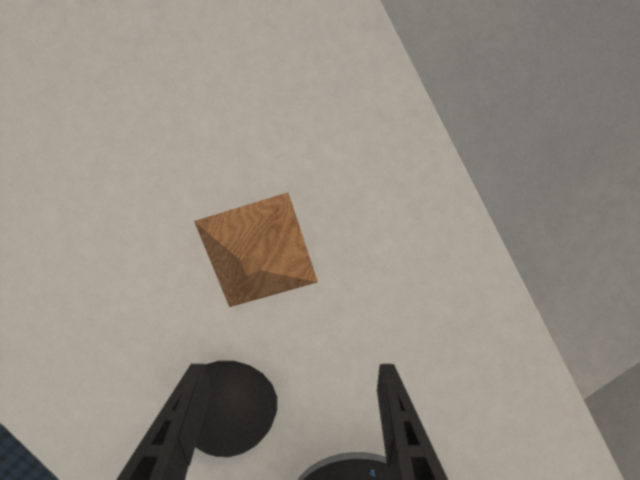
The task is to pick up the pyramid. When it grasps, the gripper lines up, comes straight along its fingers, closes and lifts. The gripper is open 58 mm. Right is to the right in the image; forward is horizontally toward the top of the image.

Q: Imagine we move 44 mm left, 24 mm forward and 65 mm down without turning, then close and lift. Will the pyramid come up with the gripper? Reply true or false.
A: false
